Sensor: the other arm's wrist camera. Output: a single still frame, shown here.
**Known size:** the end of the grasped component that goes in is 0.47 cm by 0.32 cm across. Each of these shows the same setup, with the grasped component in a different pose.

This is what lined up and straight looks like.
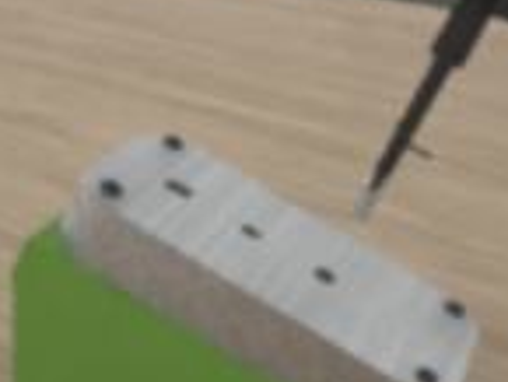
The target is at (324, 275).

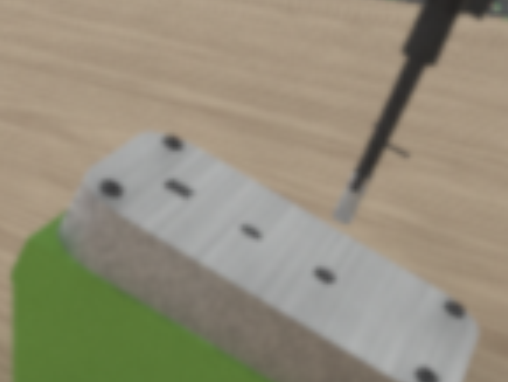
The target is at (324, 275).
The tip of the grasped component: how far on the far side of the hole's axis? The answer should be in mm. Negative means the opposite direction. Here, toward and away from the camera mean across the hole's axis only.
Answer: 2.6
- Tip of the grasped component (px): (342, 218)
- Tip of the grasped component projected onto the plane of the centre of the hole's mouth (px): (316, 263)

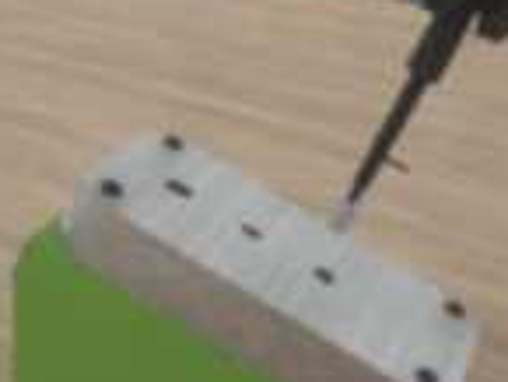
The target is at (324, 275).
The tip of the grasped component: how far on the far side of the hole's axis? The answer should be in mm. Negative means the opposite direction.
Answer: 3.1
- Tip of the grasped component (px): (336, 227)
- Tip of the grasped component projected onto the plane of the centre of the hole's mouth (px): (317, 262)

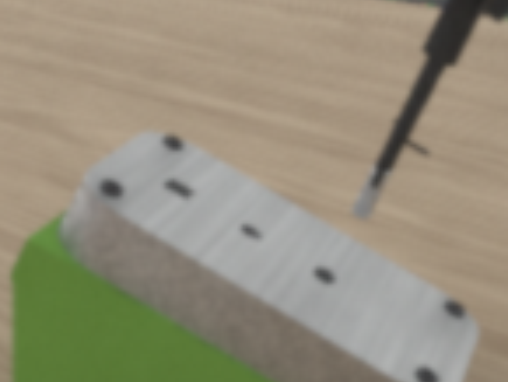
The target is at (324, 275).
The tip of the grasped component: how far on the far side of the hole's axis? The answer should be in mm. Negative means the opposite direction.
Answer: 4.2
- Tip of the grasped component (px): (361, 212)
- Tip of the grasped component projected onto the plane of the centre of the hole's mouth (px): (330, 267)

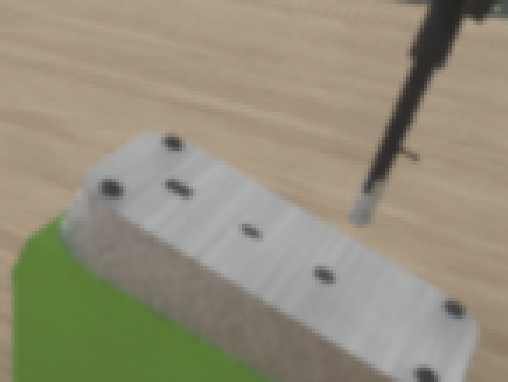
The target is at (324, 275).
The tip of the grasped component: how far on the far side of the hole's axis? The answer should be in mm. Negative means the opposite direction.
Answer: 6.8
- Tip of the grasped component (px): (358, 222)
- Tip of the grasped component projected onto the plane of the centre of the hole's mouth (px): (335, 262)

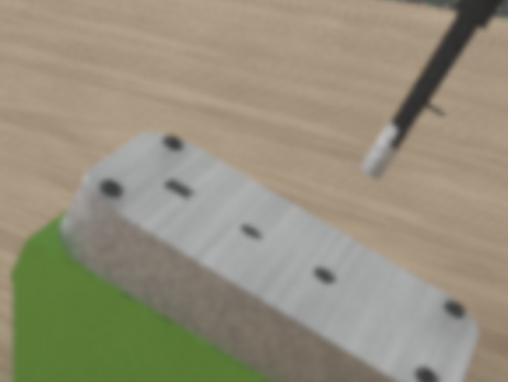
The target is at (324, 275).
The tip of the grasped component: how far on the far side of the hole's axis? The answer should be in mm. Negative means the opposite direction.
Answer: 6.2
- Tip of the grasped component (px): (369, 173)
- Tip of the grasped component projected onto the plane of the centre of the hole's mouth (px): (323, 257)
